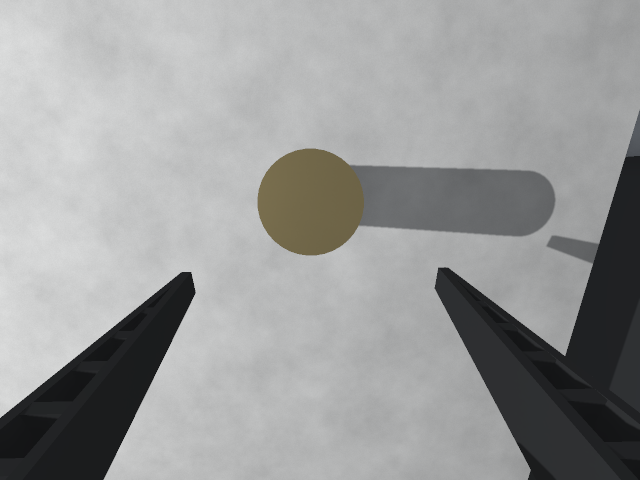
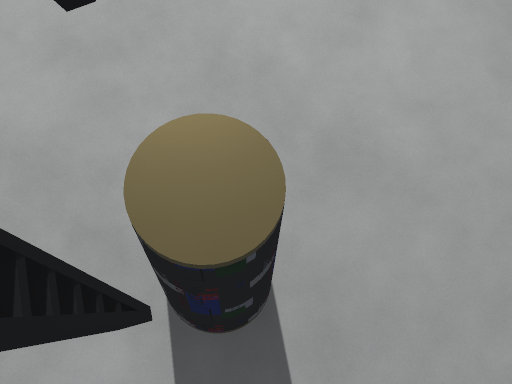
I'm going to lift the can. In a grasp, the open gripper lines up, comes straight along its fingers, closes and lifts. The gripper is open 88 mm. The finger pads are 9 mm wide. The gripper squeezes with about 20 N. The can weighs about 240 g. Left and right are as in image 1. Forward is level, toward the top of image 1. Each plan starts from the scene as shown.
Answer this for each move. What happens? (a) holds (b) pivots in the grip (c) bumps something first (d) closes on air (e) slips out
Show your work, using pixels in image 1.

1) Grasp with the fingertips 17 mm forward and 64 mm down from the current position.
Open fingertips: [234, 216] and [393, 213]
Their height above the table: 117 mm
Way in: clear.
The fingers overlap it by 18 mm from their tips.
Width at the pads: 51 mm
Once gripped, the pads press on it about 10° from head-on.
Weight: about 240 g
Center of mass: [311, 197]
The pads can hold that.
Answer: a

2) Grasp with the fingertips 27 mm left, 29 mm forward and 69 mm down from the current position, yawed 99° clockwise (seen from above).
Open fingertips: [258, 267] and [276, 110]
Their height above the table: 113 mm
Way in: clear.
The fingers overlap it by 20 mm from their tips.
They meet a corner or a slope.
That's too steep for friction to hold.
Answer: e

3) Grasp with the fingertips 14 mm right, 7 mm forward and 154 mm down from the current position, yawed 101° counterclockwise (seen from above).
Open fingertips: [321, 163] and [341, 265]
Their height above the table: 27 mm
Way in: a finger hits the can at [321, 162].
Answer: c
